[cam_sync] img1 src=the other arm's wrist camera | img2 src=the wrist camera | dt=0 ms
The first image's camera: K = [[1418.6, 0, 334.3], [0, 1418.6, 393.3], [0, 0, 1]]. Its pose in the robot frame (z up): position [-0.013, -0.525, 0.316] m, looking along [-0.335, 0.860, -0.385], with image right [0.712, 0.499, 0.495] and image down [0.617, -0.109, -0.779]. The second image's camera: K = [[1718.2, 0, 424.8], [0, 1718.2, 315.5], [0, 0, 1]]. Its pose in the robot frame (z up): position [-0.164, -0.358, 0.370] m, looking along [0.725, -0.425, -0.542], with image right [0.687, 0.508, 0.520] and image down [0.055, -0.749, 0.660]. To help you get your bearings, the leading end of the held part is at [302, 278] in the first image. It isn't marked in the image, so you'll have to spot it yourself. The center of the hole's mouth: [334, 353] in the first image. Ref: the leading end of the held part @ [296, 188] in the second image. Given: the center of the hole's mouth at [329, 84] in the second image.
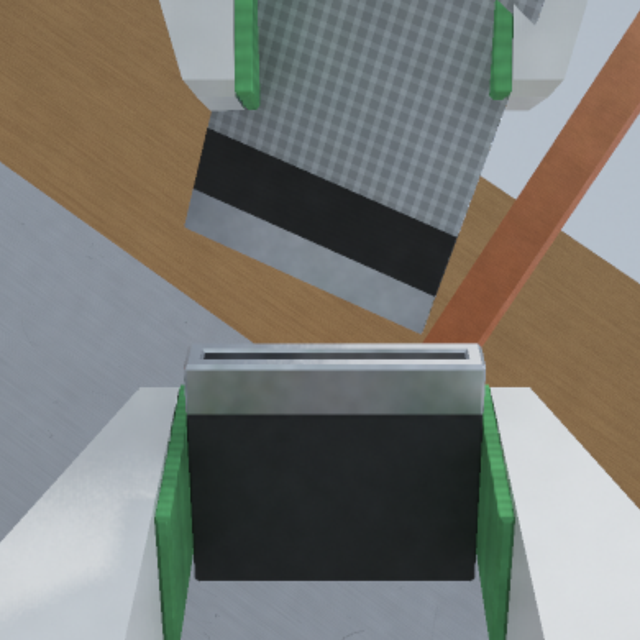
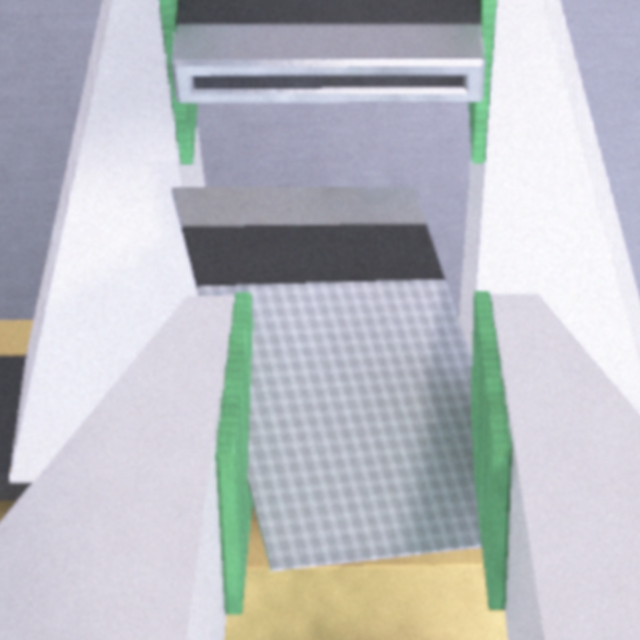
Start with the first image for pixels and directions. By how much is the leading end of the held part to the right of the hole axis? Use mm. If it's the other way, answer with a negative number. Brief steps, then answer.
Tip at [302, 278], hole at [334, 353]
Gap along the axis ≈ 9.1 mm
Pushed straight in, it lands at [303, 372]
Its miss has a component of 31.7 px to the left
Scale that way ≈ 10.93 px/mm
Offset = 31.7 / 10.93 = 2.9 mm
Answer: -2.9

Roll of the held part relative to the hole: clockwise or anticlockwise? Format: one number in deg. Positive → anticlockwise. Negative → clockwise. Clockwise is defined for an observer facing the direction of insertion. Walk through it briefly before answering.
Across its tip, its midline runs from [189, 227] to [417, 330]
Matched to the hole, that would run from [176, 249] to [424, 307]
So it's rolled about 21° clockwise
Answer: -21

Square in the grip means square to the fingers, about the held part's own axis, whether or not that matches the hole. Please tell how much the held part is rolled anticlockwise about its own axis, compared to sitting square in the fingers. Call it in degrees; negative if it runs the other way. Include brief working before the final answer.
Across its tip, its midline runs from [189, 227] to [417, 330]
Square in the fingers, that would run from [176, 250] to [424, 305]
So it's rolled about 22° clockwise
Answer: -22

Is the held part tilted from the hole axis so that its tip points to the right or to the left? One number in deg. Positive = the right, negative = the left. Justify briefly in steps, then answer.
Tip at [302, 278]
20 mm back along its center line: [363, 72]
If it were straight, that would be at [299, 49]
The difference has a component of 63.5 px to the right
At about 12.51 px/mm, that's 63.5 / 12.51 = 5.1 mm
Its tail end leans asin(5.1 / 20) = 15° that way, so its tip points to the left
Answer: -15

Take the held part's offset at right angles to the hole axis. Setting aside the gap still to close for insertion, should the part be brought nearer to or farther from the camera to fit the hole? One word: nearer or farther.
farther

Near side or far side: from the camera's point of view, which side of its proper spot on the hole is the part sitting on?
Near side

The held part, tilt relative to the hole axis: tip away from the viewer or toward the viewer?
Away

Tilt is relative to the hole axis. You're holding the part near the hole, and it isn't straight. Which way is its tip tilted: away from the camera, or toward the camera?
away
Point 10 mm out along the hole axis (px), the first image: [334, 252]
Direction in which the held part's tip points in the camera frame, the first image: [-0.26, 0.77, 0.59]
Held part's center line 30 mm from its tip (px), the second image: [389, 494]
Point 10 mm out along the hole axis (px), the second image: [328, 164]
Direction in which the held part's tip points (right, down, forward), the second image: [-0.28, -0.84, 0.46]
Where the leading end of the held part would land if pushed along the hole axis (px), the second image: [298, 116]
